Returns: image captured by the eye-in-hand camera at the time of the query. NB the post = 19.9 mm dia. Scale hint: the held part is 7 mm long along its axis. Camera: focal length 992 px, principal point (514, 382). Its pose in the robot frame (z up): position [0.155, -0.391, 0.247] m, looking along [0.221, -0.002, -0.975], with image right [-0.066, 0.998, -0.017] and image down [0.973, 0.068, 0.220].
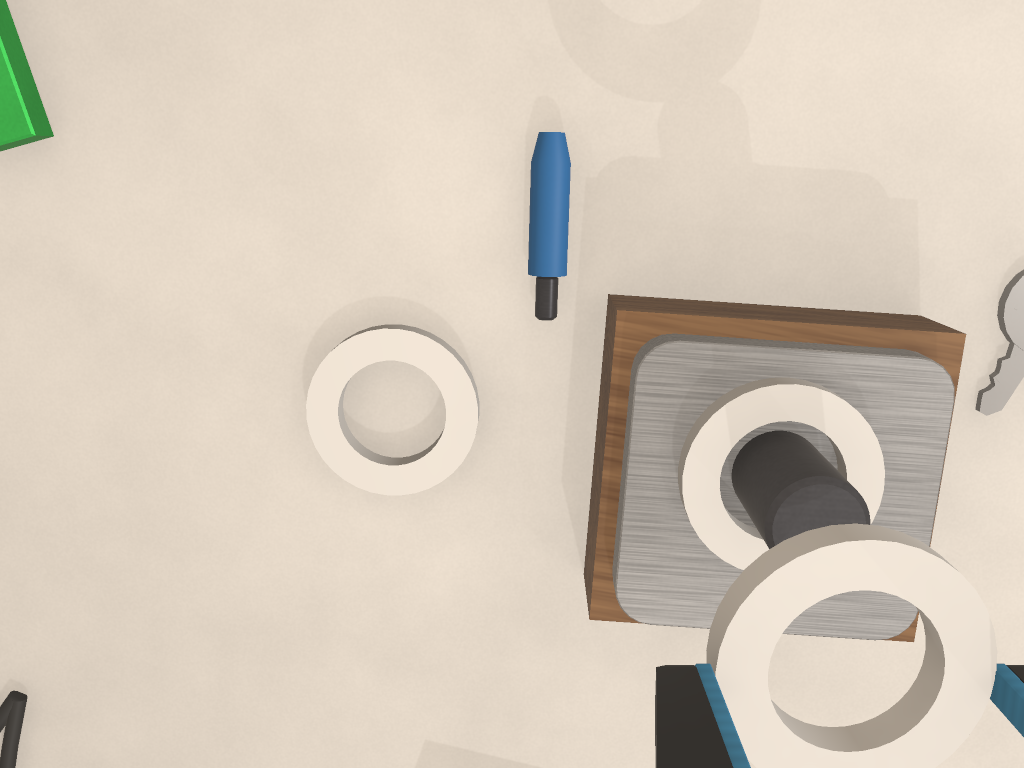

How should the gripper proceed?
Tilt the held part's rear end 3° left, pivoting on its leading end. Shift the held part 5 mm right and 9 mm up in the image. Then guide it straight on.
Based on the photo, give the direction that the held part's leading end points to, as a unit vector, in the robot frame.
[-0.01, -0.05, -1.00]
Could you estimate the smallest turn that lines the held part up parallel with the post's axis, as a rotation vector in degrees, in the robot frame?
[3, 0, 0]
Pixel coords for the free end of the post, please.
(819, 528)
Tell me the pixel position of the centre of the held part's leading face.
(840, 650)
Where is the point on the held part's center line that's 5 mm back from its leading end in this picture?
(852, 666)
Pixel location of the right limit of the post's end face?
(865, 528)
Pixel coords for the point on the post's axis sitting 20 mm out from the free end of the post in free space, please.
(852, 571)
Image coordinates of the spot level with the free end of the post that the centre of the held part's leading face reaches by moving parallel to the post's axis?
(790, 571)
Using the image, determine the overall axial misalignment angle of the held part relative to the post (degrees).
3°
